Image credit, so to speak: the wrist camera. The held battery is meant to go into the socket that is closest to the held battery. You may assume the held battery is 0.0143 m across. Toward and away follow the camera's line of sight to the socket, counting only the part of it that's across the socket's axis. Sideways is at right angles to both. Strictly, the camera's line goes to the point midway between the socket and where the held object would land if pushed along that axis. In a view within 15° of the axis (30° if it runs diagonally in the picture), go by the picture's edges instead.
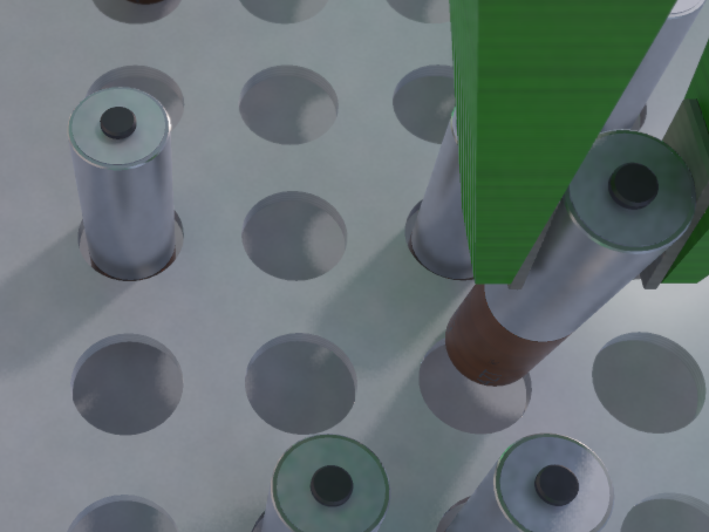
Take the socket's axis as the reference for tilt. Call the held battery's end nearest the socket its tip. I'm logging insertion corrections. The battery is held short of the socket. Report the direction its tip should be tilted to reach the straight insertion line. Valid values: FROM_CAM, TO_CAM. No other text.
TO_CAM
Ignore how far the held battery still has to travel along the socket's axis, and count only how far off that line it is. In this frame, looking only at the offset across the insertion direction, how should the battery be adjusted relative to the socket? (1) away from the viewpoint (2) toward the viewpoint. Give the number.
2
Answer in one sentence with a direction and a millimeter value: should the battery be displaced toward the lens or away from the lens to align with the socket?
It should be displaced 6.1 mm toward the lens.
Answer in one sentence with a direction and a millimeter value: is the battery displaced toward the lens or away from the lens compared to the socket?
It is displaced 6.1 mm away from the lens.
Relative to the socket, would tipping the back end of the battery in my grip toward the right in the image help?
No
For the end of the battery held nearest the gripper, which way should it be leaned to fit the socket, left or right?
left
